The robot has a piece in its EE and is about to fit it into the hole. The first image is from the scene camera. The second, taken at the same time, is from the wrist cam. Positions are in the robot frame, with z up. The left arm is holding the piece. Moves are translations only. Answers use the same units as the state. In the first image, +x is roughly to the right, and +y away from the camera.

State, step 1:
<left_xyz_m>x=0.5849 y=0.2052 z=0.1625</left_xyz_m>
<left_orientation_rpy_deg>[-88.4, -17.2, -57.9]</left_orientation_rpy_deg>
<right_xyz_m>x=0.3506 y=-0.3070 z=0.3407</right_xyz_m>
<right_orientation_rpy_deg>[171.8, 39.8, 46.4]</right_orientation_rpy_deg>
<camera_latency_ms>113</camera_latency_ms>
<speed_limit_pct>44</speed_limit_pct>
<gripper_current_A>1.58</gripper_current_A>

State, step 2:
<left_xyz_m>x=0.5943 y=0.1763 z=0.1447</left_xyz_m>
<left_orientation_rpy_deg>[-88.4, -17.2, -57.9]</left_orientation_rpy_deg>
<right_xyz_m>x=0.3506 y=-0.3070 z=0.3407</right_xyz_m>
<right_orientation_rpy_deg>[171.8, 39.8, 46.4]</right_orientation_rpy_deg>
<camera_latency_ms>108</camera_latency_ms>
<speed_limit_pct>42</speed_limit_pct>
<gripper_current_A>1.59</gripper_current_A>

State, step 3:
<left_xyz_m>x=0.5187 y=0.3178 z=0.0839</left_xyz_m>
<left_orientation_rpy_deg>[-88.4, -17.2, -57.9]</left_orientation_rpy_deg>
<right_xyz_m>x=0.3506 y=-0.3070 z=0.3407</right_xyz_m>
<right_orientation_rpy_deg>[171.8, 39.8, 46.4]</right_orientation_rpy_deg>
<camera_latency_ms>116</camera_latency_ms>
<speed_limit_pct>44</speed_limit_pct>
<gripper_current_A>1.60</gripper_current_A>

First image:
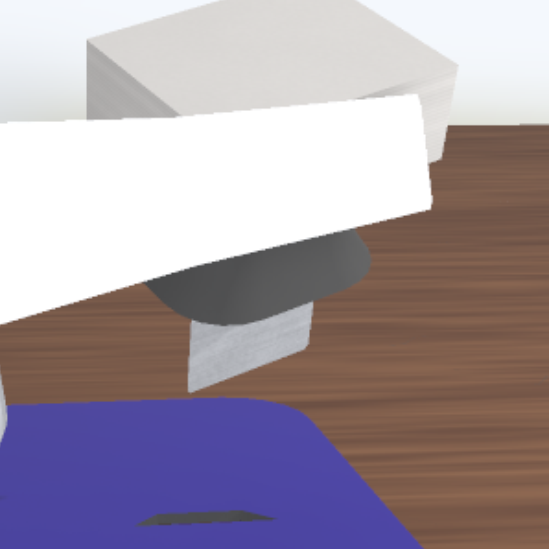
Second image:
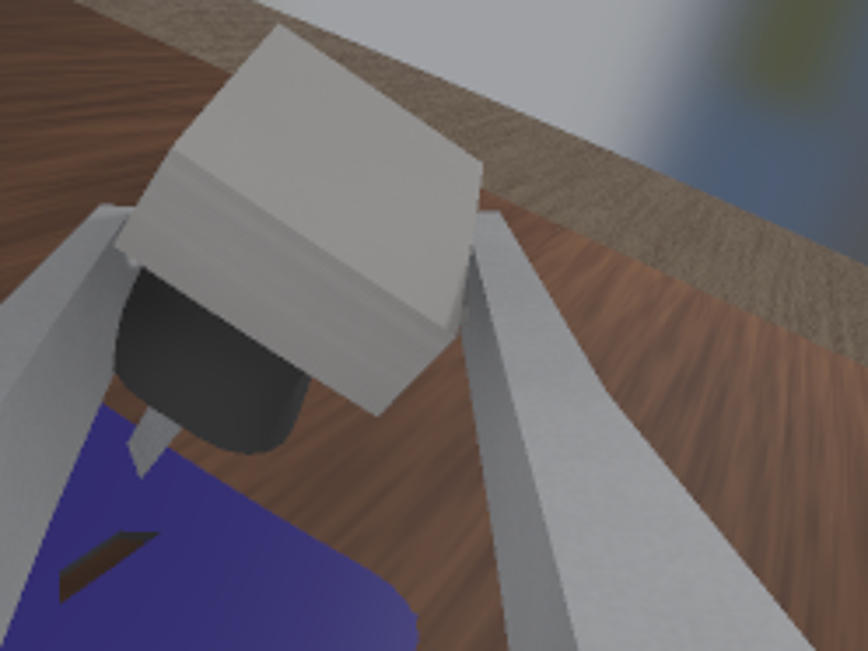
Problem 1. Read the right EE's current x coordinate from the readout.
0.3506 m
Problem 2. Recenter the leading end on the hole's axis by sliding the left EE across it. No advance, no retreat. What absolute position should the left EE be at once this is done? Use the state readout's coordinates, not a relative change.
x=0.5138 y=0.3181 z=0.0839
